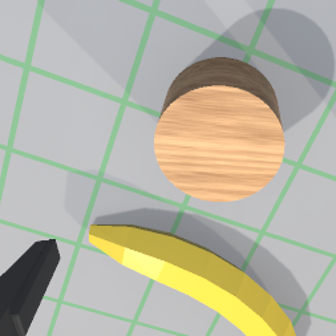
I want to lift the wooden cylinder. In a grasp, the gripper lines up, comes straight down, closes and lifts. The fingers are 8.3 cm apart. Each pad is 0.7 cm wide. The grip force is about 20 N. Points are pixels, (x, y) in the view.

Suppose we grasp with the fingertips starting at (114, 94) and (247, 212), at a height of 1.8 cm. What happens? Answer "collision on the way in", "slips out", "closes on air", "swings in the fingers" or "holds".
slips out
